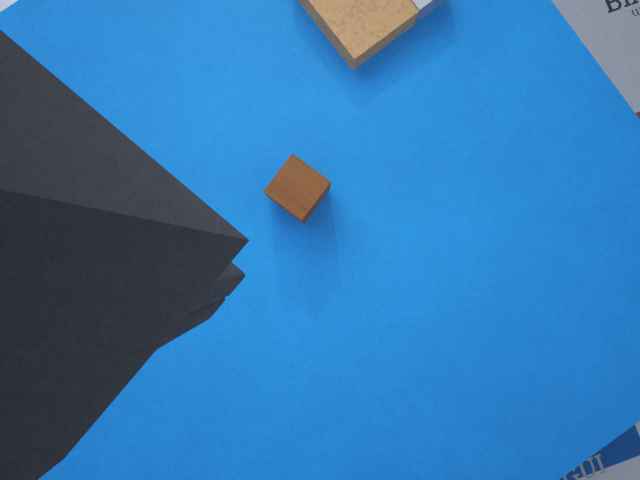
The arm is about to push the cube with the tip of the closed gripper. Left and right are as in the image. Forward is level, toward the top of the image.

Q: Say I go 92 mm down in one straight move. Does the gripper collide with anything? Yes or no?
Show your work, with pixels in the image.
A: Path of the gripper's tip: [211, 283] to [271, 267]
Height above the table: 126 mm to 35 mm
Nothing is in the way.
Answer: No
